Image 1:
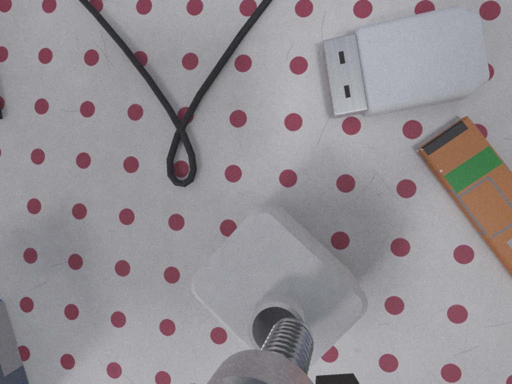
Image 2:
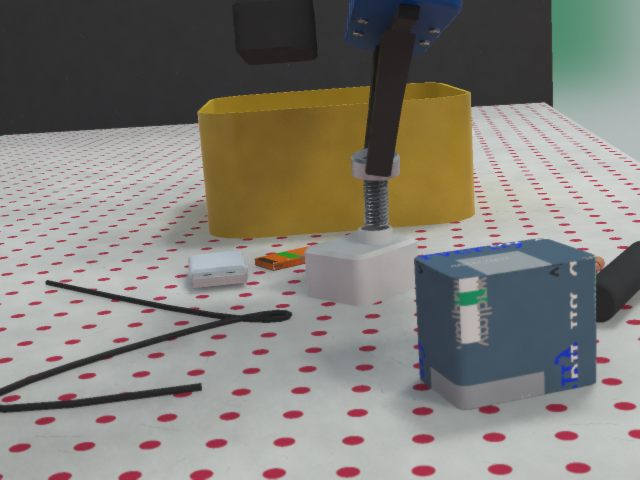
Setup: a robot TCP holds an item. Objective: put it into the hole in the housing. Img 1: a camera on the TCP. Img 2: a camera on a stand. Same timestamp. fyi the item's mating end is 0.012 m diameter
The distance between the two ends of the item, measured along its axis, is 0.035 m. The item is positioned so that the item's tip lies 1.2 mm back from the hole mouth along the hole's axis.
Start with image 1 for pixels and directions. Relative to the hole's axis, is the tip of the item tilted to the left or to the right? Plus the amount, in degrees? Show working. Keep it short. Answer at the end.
Tip at [292, 337]
10 mm back along its center line: [284, 359]
If it were straight, that would be at [292, 359]
The difference has a component of 7.8 px to the left
At about 4.25 px/mm, that's 7.8 / 4.25 = 1.8 mm
Its back end leans asin(1.8 / 10) = 10° that way, so its tip points to the right
Final answer: Right, 10°
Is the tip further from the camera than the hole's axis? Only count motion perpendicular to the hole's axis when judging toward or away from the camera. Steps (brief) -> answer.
Image 1: tip at [292, 337], hole at [276, 330]
Image 2: tip at [376, 223], hole at [375, 227]
Let g be the gap along the axis, d the offset away from image 1's camera, and s the offset to the right in image 1
s ≈ 4.6 mm
In image 1 it looks 0.8 mm out along the axis: 0.45 g + 0.89 d - 0.05 s = 0.8
In image 2 it looks 2.1 mm out along the axis: 0.98 g - 0.01 d + 0.2 s = 2.1
Solving: g = 1.2 mm, d = 0.5 mm
Final answer: Yes
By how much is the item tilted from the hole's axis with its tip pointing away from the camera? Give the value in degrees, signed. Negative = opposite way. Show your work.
Tip at [292, 337]
10 mm back along its center line: [284, 359]
If it were straight, that would be at [292, 359]
The difference has a component of 1.8 px further from the camera
At about 4.15 px/mm, that's 1.8 / 4.15 = 0.4 mm
Its back end leans asin(0.4 / 10) = 2° that way, so its tip points nearer to the camera
Final answer: -2
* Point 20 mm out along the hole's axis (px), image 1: [269, 377]
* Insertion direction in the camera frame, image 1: [0.13, -0.01, 0.99]
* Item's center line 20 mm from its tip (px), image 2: [375, 184]
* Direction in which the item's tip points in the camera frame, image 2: [0.04, 0.92, 0.39]
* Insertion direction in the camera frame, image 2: [0.07, 0.97, 0.21]
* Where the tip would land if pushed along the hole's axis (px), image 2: [376, 225]
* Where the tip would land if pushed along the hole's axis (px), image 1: [292, 335]
